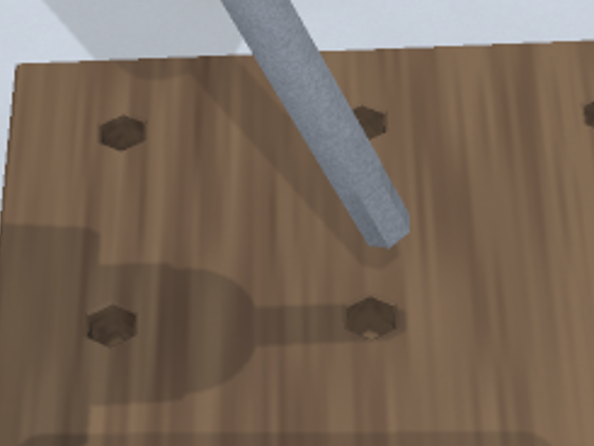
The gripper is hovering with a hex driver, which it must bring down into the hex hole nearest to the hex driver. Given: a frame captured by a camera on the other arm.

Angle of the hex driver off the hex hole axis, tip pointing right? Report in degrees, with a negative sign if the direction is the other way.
23

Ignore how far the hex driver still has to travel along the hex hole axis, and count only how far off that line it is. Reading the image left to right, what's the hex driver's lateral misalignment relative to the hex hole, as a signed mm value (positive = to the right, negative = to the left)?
+2.0 mm

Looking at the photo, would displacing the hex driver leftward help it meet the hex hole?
Yes

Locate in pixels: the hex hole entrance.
(370, 315)

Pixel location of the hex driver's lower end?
(389, 231)

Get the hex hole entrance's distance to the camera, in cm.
21.9 cm

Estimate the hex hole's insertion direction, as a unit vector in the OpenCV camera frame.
[0.07, 0.51, 0.86]

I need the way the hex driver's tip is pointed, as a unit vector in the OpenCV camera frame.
[0.46, 0.50, 0.74]

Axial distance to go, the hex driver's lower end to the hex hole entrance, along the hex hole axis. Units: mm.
15.7 mm

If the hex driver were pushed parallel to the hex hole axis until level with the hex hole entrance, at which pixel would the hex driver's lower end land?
(386, 315)

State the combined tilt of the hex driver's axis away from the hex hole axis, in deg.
23°
